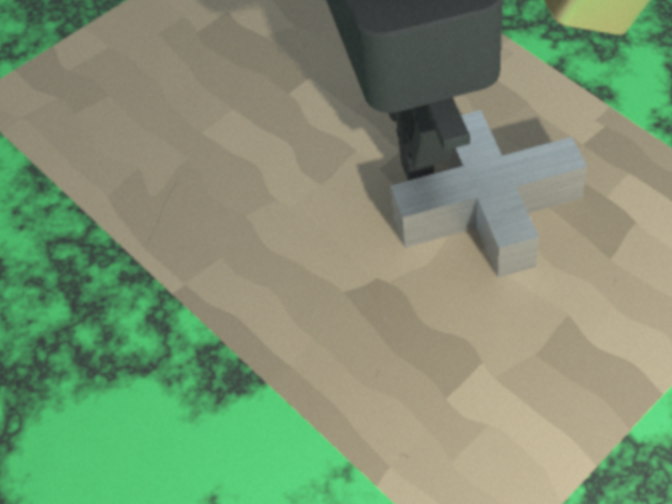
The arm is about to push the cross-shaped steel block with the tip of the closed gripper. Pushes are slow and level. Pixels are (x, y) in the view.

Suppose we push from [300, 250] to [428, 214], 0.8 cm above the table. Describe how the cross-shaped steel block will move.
It slides along with almost no turn.
